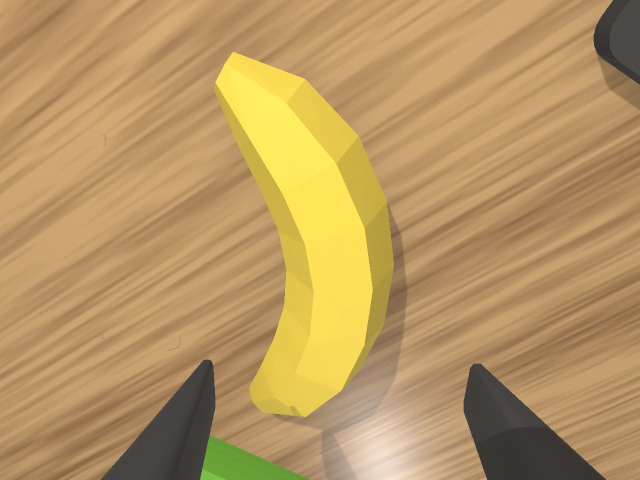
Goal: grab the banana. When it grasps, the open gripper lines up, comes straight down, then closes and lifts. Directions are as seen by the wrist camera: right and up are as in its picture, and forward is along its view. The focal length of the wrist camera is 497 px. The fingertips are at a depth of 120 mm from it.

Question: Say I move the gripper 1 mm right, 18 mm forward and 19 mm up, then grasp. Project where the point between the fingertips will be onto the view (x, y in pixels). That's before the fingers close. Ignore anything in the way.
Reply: (343, 298)

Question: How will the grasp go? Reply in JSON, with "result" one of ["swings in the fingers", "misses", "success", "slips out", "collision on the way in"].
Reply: {"result": "misses"}

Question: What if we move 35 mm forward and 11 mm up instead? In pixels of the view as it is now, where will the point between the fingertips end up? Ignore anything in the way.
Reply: (336, 317)

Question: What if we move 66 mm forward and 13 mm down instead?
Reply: (333, 367)

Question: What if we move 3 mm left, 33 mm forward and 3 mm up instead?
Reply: (327, 344)

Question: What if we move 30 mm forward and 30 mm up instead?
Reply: (337, 257)

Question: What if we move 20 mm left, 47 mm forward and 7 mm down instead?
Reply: (276, 366)

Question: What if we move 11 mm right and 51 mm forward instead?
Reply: (367, 341)

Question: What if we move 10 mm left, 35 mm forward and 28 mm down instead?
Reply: (305, 442)
